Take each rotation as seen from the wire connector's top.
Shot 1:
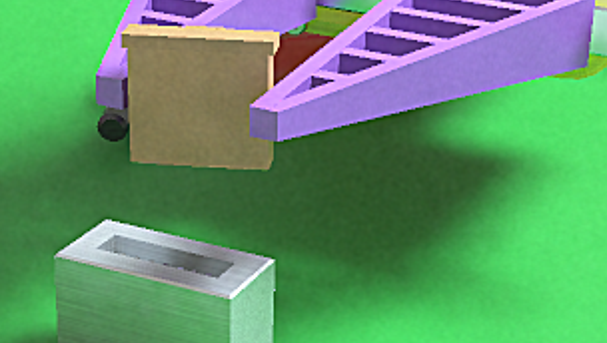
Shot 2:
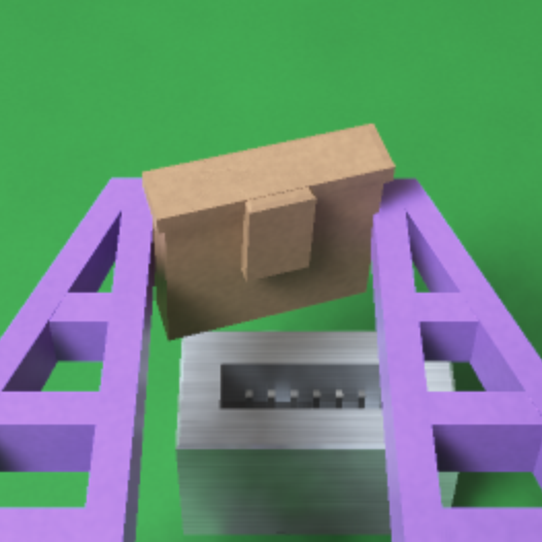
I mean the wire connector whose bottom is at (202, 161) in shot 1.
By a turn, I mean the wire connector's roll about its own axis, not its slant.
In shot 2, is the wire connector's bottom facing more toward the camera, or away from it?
away
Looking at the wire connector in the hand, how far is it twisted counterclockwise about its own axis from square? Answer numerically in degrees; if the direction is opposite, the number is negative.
17.5
